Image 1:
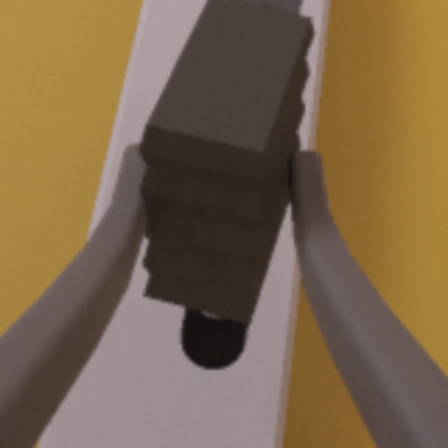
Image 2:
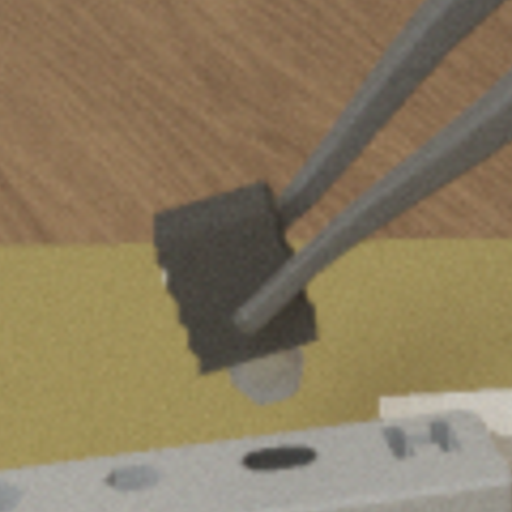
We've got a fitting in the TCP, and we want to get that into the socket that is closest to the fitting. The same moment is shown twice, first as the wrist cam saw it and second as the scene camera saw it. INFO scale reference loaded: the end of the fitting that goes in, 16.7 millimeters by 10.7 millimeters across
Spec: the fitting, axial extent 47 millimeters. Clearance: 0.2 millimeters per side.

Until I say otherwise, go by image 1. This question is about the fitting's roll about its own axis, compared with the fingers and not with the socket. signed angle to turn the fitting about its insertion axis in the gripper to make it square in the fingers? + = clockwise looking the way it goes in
-15°
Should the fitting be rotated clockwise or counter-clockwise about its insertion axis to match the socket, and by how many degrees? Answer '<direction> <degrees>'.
counter-clockwise 9
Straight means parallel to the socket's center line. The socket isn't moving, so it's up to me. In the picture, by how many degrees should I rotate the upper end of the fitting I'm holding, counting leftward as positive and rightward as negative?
-4°
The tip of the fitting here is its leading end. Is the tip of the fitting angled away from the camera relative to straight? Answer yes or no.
no
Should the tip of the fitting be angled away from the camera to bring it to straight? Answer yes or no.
yes
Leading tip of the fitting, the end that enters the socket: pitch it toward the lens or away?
Away
